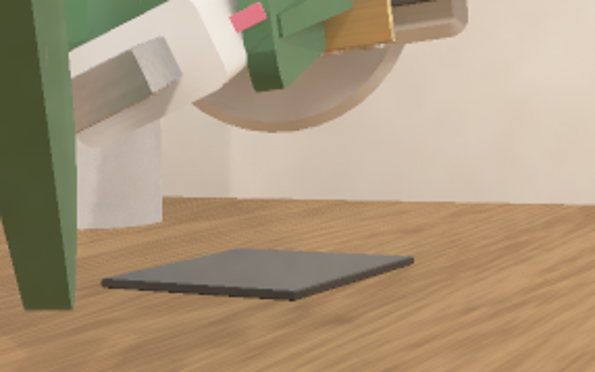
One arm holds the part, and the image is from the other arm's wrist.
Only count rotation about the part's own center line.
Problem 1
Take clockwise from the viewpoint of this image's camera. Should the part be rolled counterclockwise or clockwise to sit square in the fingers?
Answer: Clockwise
